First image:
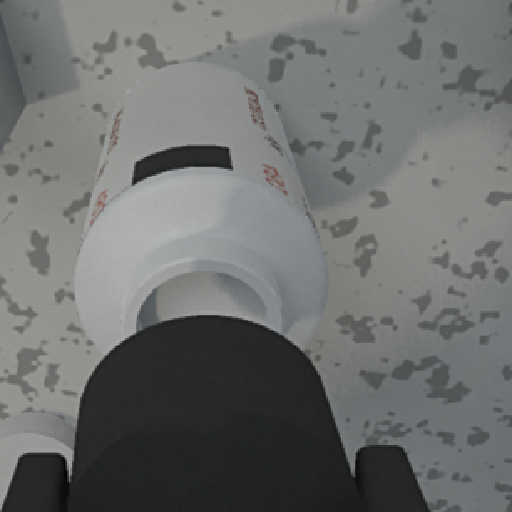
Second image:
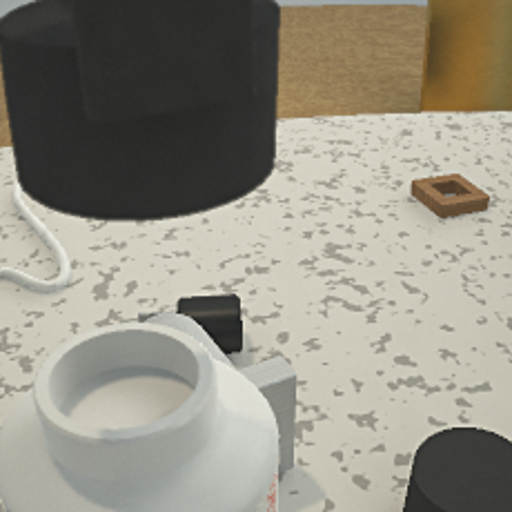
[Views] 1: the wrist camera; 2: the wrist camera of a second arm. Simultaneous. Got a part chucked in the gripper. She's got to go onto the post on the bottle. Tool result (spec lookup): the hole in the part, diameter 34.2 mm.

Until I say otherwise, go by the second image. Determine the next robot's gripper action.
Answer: Move the part 8.0 mm to the left and 1.8 mm nearer to the camera. Then guide it straight on.
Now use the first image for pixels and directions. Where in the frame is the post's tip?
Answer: (203, 330)
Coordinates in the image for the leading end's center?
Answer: (203, 421)
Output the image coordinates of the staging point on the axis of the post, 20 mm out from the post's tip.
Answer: (205, 389)
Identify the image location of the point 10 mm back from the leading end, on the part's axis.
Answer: (207, 464)
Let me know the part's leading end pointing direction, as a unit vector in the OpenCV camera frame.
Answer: [-0.04, -0.46, 0.89]
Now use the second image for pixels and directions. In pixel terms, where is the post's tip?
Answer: (123, 375)
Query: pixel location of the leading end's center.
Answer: (145, 159)
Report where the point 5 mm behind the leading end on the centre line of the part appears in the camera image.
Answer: (144, 128)
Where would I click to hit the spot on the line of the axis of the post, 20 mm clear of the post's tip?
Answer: (108, 280)
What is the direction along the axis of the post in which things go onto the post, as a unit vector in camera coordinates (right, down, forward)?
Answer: [0.03, 0.80, 0.61]
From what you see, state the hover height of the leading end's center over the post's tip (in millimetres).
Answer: 39.5 mm
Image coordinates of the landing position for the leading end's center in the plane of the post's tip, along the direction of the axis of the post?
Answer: (166, 363)
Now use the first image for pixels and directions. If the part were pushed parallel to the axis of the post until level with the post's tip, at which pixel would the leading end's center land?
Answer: (198, 295)
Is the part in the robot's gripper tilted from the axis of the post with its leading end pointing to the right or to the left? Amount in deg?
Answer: Left, 2°
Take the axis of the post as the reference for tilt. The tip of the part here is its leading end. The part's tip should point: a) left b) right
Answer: b
